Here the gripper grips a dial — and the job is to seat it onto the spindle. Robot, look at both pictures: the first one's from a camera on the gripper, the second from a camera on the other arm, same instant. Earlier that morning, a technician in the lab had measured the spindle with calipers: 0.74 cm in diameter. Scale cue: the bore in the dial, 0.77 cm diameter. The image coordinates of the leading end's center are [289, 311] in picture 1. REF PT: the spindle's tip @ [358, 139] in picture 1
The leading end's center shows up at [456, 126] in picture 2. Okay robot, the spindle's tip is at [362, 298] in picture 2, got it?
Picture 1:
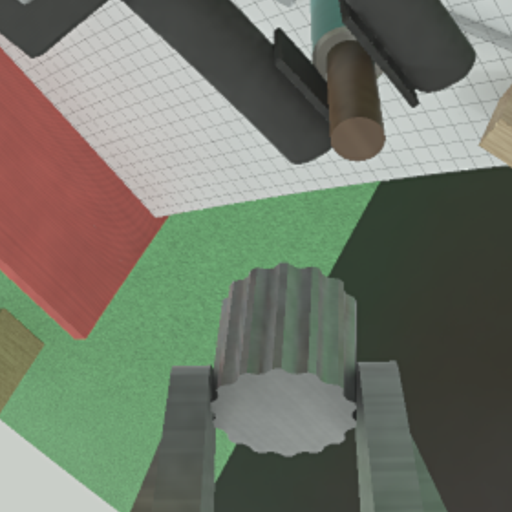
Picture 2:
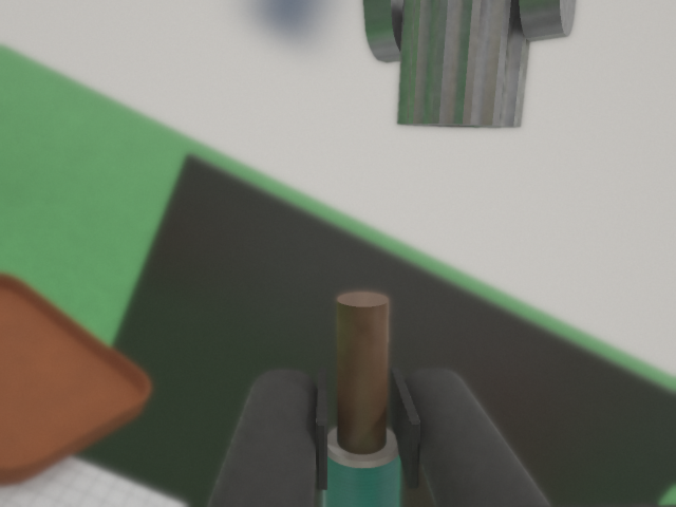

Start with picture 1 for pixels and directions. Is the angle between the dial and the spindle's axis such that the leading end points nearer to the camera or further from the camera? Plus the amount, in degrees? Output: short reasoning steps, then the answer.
If it were straight, the dial would be seen about 47° from end-on
It's seen about 47° from end-on
Its rear end leans 47 - 47 = 0°
Answer: 0°
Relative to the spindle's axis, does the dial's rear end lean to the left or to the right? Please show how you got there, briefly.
Leading end at [289, 311]
10 mm back along its center line: [285, 375]
If it were straight, that would be at [288, 375]
The difference has a component of 3.3 px to the left
At about 8.75 px/mm, that's 3.3 / 8.75 = 0.4 mm
Its rear end leans asin(0.4 / 10) = 2° that way, so its leading end points to the right
Answer: Left
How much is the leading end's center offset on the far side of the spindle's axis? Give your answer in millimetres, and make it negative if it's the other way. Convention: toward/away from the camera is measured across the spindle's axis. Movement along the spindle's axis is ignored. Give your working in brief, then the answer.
Picture 1: leading end at [289, 311], spindle at [358, 139]
Picture 2: leading end at [456, 126], spindle at [362, 298]
Let g be the gap along the axis, d the offset away from picture 1's camera, and s the offset to the right in picture 1
s ≈ -9.6 mm
In picture 1 it looks 19.9 mm out along the axis: 0.58 g + 0.81 d + 0.06 s = 19.9
In picture 2 it looks 23.4 mm out along the axis: 0.96 g + 0.26 d + 0.14 s = 23.4
Solving: g = 23.5 mm, d = 8.5 mm
Answer: 8.5
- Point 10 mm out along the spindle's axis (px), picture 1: [362, 185]
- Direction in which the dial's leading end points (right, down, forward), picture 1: [0.05, -0.81, 0.58]
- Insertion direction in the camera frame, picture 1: [0.01, -0.81, 0.58]
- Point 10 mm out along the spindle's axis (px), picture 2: [363, 228]
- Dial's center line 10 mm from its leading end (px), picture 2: [463, 47]
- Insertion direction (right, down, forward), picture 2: [0.00, 0.98, 0.20]
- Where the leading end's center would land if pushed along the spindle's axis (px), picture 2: [449, 294]
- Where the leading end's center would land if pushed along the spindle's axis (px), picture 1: [290, 190]
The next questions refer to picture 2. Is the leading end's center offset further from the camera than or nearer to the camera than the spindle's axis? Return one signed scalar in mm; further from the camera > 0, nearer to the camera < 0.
3.9
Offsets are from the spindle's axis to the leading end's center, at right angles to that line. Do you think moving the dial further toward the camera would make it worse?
No
